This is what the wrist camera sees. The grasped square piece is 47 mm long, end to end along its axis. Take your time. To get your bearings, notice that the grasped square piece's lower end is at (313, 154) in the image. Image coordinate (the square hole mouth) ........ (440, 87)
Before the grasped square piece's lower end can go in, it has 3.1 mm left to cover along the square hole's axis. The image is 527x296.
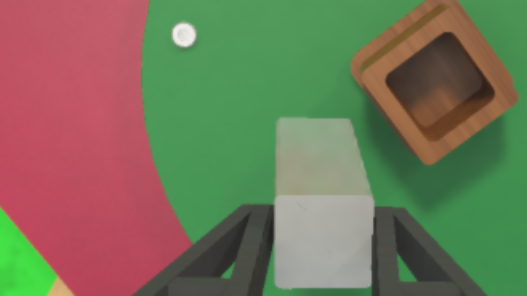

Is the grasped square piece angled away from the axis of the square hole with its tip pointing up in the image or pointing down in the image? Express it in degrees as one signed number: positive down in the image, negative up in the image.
-4

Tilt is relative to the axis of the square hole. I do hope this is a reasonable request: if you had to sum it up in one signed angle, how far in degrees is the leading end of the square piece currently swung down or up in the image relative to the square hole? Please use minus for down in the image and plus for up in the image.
+4°
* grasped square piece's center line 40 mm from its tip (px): (321, 225)

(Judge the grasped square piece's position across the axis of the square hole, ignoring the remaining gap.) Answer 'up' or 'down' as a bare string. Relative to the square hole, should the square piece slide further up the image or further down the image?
up

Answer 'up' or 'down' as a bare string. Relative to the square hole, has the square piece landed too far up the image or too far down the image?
down
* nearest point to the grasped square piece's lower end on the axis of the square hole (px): (441, 89)

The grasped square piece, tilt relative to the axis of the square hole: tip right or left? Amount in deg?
left, 4°

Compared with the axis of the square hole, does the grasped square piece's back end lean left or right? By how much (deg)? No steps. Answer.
right, 4°
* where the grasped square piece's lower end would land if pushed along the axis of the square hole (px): (314, 151)
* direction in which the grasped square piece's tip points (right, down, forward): [-0.07, -0.29, 0.95]
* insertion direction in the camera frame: [-0.01, -0.22, 0.98]
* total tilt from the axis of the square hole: 6°
